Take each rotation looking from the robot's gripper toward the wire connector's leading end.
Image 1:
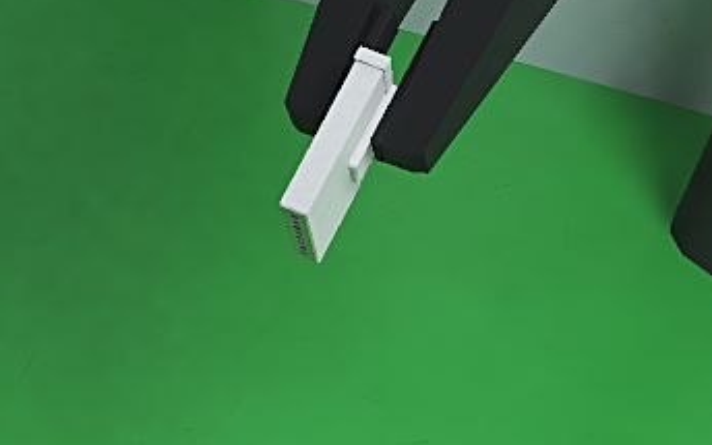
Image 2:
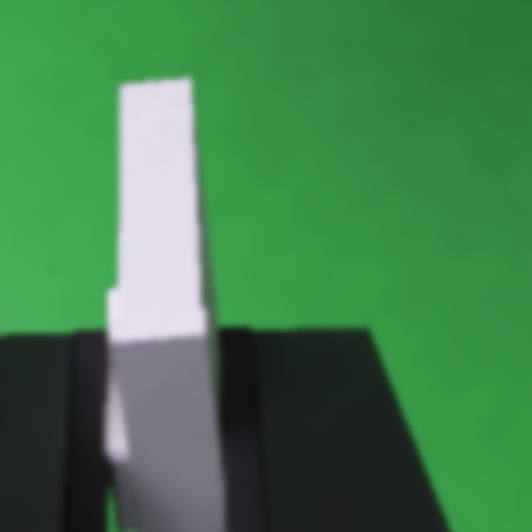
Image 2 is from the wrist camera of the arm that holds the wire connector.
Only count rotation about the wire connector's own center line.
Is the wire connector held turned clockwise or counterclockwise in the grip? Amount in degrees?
5° counterclockwise
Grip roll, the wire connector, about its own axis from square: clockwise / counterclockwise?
counterclockwise
